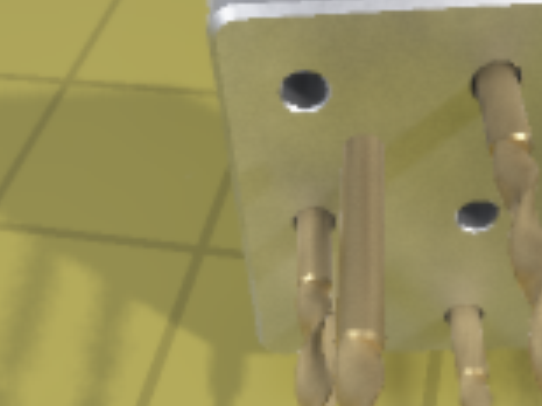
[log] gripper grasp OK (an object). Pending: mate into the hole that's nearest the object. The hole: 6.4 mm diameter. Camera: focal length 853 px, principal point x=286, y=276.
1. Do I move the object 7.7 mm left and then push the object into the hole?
Not yet. Tilt the object's rear end 2.9° right, pivoting on its leading end. Then make that move, and slide it straight in.
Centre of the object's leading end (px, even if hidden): x=363, y=146
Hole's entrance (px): x=304, y=91
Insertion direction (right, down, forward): [0.02, -0.77, 0.64]
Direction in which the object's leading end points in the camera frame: [0.07, -0.79, 0.61]
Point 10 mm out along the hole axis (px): x=304, y=140
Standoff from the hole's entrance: 11.2 mm
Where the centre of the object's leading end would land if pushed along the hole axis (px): x=360, y=92
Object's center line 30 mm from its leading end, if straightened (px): x=374, y=335
